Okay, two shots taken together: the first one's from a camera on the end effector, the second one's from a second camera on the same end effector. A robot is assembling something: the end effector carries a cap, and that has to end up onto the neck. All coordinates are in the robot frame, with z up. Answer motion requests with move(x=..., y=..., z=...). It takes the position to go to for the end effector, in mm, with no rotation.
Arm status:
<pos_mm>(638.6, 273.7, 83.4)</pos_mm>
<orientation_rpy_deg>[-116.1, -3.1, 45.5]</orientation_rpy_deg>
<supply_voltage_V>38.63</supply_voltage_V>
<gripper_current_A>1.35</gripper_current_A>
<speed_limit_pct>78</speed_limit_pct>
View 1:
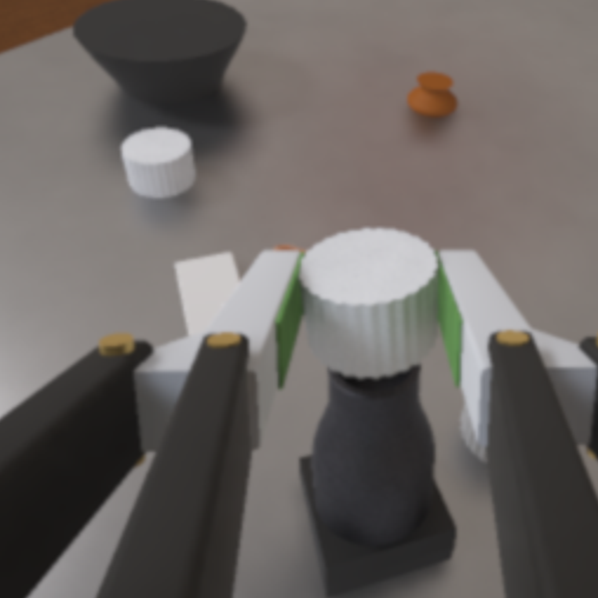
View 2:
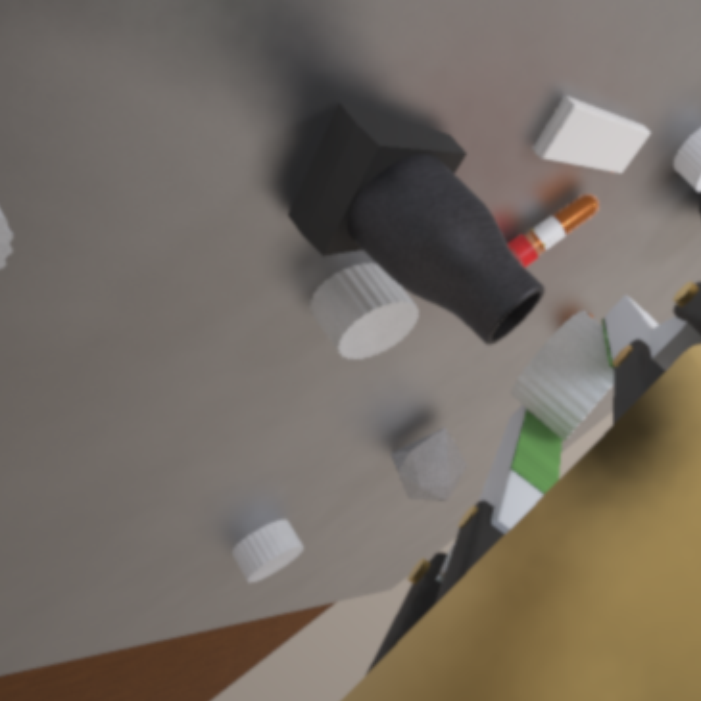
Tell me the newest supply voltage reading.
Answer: 38.63 V
